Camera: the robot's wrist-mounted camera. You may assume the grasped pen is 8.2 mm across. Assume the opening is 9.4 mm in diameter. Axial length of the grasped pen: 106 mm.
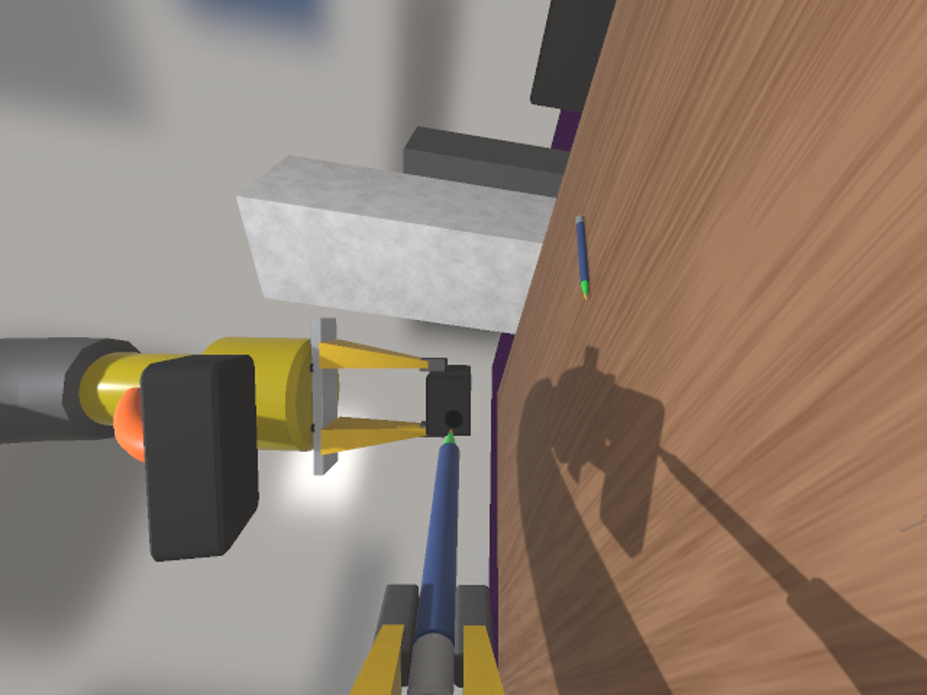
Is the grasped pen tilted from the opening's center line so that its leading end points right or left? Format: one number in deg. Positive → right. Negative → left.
-2

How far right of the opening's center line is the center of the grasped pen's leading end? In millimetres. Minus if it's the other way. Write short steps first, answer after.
Leading end at (450, 430), opening at (453, 419)
Gap along the axis ≈ 27.5 mm
Pushed straight in, it lands at (453, 413)
Its miss has a component of 1.1 px left
Scale that way ≈ 1.95 px/mm
Offset = 1.1 / 1.95 = 0.6 mm
So: -0.6

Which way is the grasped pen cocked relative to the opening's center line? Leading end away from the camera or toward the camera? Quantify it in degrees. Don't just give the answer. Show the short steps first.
Leading end at (450, 430)
50 mm back along its center line: (445, 500)
If it were straight, that would be at (444, 478)
The difference has a component of 22.8 px away from the camera
At about 3.09 px/mm, that's 22.8 / 3.09 = 7.4 mm
Its tail end leans asin(7.4 / 50) = 9° that way, so its leading end points toward the camera
So: Toward, 9 deg

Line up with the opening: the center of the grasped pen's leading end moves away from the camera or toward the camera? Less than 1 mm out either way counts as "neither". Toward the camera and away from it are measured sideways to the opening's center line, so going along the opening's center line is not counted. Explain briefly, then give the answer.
Leading end at (450, 430), opening at (453, 419)
Gap along the axis ≈ 27.5 mm
Pushed straight in, it lands at (453, 413)
Its miss has a component of 5.2 px toward the camera
Scale that way ≈ 1.91 px/mm
Offset = 5.2 / 1.91 = 2.7 mm
So: Away
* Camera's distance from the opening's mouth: 19.9 cm
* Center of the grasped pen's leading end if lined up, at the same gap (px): (451, 436)
